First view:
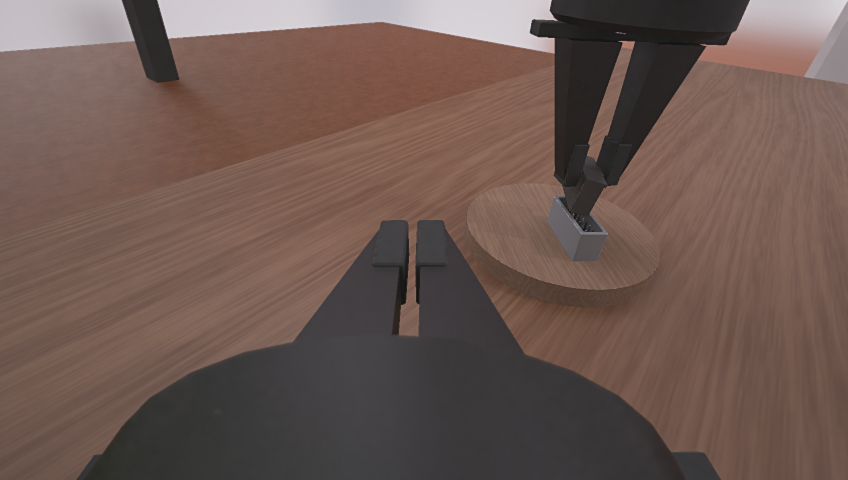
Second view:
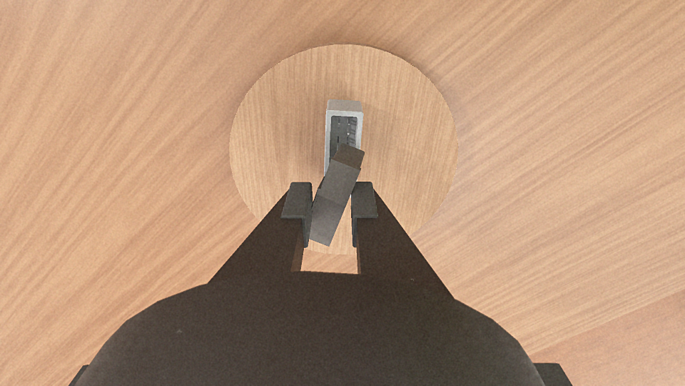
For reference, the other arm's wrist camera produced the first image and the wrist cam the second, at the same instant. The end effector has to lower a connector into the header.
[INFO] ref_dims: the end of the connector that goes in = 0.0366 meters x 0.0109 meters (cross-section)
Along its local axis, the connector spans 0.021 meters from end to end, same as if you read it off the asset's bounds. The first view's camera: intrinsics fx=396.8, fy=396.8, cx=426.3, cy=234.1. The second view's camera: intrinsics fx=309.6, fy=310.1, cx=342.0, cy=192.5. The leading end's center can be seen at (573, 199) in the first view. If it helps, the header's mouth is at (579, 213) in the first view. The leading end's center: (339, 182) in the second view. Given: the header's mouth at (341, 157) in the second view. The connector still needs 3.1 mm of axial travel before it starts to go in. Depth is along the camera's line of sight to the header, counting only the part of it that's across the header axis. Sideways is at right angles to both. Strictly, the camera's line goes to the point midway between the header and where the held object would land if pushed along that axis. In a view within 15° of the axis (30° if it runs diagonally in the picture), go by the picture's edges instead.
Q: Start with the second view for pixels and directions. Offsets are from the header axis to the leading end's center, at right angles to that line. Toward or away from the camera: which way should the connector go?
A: Toward the camera
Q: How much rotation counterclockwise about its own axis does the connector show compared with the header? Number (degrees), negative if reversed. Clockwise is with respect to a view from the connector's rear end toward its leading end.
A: -15
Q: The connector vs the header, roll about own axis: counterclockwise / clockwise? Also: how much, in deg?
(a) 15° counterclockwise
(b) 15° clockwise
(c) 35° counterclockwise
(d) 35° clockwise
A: b
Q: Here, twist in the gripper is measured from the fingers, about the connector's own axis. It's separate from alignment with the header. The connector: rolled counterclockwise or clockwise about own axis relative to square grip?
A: Clockwise
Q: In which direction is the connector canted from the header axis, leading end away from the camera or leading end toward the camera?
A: Away
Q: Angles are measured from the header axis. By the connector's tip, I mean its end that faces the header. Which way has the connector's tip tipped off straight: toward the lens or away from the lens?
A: Away from the lens, by 2°.
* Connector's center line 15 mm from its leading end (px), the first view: (585, 176)
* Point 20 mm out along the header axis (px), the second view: (341, 179)
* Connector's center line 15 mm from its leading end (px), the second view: (333, 199)
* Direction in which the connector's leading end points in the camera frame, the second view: [0.17, -0.47, 0.87]
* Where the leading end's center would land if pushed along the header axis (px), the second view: (339, 179)
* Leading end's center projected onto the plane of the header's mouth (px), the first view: (572, 203)
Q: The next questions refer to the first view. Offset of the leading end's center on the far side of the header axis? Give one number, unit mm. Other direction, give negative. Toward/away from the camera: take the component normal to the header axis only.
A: +9.4
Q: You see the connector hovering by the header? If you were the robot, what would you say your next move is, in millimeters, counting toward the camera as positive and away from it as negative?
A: +9.4 mm
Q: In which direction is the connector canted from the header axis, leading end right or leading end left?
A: Left
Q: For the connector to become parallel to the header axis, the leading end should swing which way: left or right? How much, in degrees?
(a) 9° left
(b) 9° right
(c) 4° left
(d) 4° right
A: b
